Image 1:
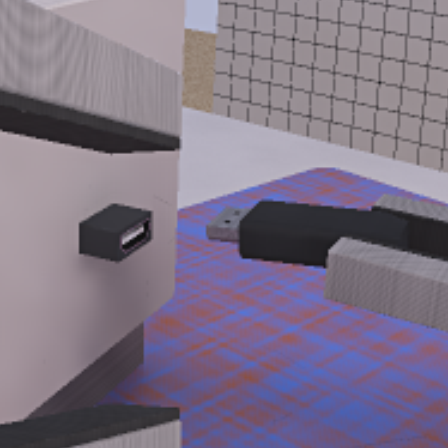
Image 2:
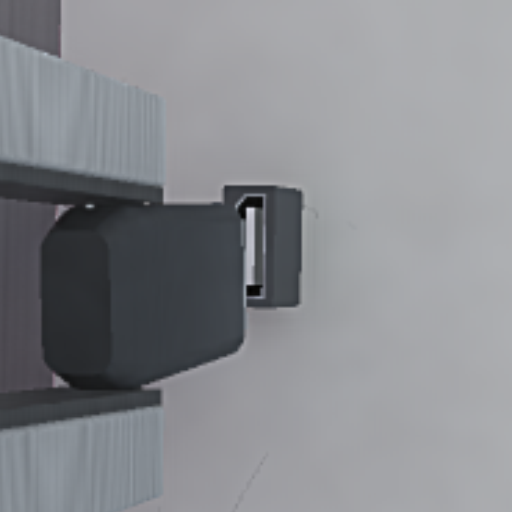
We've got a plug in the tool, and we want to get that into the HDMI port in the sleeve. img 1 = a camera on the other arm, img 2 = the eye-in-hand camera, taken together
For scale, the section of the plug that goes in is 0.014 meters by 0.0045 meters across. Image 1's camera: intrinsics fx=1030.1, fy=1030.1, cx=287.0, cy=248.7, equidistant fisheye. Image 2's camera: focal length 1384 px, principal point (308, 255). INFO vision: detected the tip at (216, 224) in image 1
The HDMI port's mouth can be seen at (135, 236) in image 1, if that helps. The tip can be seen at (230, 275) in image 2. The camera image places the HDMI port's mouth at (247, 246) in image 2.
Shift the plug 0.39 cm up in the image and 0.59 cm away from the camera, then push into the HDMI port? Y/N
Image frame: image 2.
No. Tilt the plug's tail end 3° up in the image and 4° away from the camera, pivoting on its tip. Then make that move, and guide it straight in.
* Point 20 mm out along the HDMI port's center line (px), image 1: (207, 251)
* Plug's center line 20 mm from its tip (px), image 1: (294, 232)
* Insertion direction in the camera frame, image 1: [-0.93, -0.20, 0.31]
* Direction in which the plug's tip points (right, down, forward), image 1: [-0.95, -0.11, 0.29]
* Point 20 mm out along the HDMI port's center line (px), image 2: (189, 243)
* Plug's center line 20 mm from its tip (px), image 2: (174, 285)
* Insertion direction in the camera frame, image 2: [0.34, 0.01, 0.94]
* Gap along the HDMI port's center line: 2.03 cm
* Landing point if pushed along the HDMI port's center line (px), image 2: (285, 274)
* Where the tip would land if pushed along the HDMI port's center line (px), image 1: (143, 209)
